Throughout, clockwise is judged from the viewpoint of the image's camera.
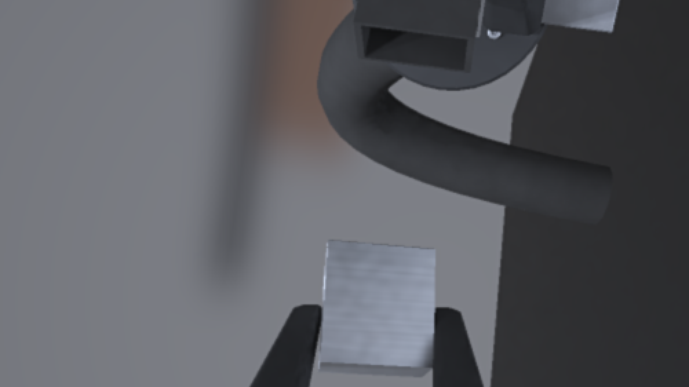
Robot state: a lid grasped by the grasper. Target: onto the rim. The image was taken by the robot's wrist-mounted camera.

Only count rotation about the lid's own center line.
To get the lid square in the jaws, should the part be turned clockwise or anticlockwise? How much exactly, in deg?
10° anticlockwise
